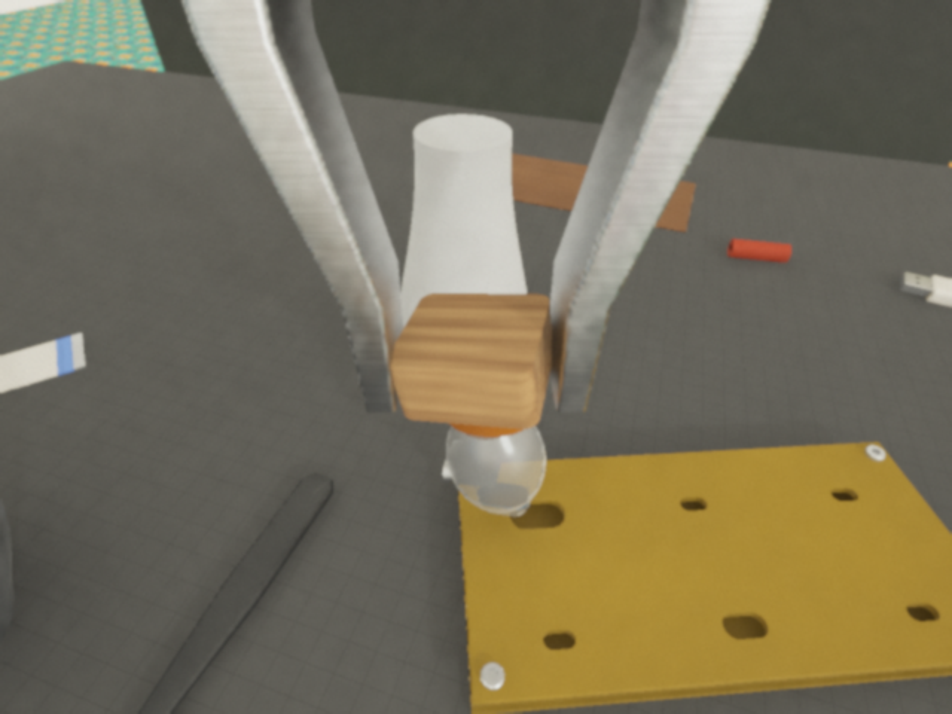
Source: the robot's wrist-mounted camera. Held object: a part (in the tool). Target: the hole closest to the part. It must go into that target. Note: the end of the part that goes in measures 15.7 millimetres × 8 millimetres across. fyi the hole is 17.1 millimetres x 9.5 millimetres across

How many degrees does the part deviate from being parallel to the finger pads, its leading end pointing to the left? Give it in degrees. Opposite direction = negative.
-8.6

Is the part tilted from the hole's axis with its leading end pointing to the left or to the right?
right

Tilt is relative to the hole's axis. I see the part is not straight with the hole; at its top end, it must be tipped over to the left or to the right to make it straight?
It must be tipped to the right.

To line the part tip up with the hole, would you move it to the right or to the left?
right

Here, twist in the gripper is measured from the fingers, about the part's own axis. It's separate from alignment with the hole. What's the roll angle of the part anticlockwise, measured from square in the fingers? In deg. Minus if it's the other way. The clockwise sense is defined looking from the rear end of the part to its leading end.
-14.6

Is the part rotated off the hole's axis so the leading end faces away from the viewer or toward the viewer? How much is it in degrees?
1.8° toward

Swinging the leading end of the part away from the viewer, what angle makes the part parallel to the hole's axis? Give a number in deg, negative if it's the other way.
1.8

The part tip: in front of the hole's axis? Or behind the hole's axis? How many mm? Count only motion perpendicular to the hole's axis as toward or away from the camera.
2.6 mm in front

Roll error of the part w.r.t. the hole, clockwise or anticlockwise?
clockwise
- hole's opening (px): [537, 513]
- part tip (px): [505, 506]
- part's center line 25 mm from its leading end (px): [494, 451]
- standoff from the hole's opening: 5.6 mm
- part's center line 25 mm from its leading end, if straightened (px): [509, 455]
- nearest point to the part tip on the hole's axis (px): [538, 503]
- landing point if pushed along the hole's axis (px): [504, 516]
